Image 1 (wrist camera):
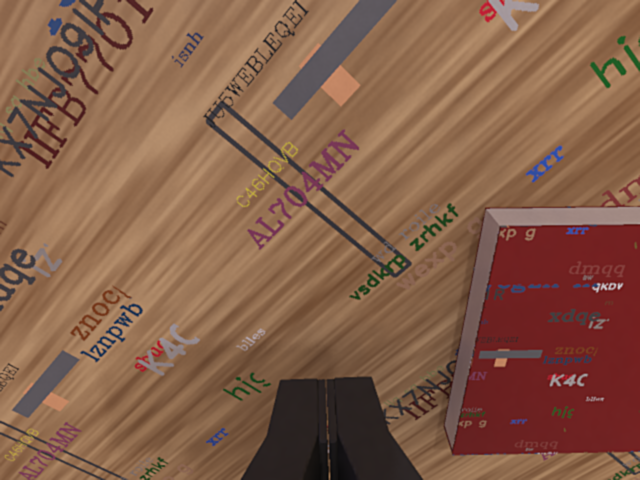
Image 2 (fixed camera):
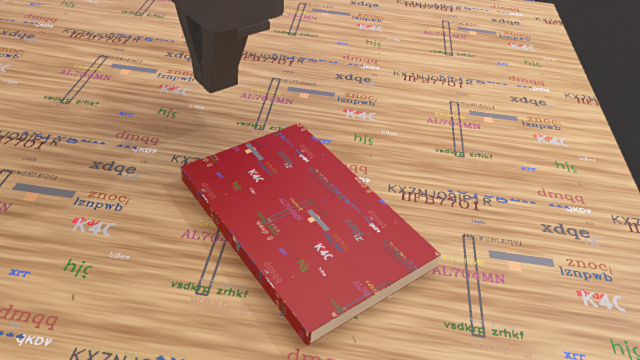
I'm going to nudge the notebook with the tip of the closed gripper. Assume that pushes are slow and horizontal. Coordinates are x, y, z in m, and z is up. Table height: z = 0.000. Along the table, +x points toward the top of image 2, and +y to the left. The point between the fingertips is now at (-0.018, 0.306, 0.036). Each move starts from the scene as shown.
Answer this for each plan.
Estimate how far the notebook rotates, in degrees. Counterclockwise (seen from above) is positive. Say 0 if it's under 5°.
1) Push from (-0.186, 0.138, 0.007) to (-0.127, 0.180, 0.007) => 14
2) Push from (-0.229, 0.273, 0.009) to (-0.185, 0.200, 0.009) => 26
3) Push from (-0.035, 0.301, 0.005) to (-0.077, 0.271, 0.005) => 0
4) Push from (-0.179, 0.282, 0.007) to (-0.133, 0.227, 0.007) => 13
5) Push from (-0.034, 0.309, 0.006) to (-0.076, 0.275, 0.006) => 0
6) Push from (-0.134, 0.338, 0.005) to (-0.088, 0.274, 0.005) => -24
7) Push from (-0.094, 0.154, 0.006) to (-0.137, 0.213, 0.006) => -17
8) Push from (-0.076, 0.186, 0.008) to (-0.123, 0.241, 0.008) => 0
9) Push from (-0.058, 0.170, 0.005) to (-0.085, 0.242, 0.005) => 19
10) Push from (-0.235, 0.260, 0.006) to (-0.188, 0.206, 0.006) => 22
